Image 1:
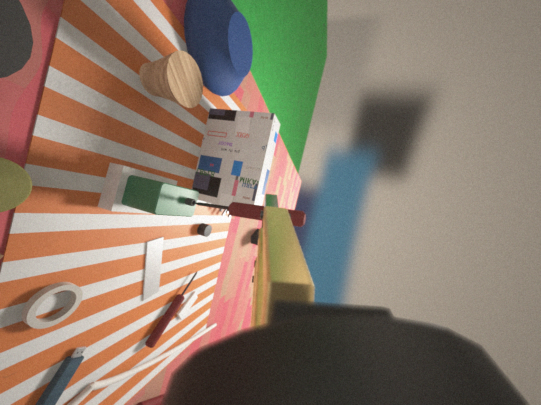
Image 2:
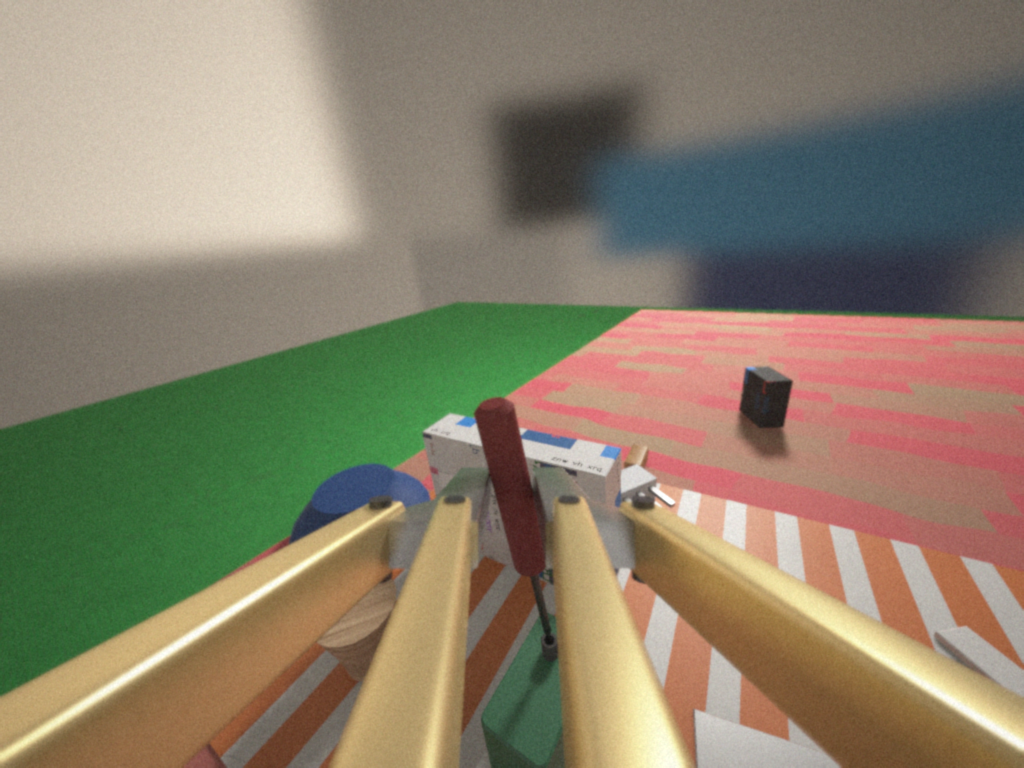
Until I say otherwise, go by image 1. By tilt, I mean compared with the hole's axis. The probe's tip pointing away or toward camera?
away
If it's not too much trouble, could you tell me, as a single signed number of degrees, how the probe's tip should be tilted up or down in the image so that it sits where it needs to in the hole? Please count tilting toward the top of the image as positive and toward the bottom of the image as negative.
+5°
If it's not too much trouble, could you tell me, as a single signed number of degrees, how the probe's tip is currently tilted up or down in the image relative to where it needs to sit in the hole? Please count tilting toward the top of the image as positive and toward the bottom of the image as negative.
-5°
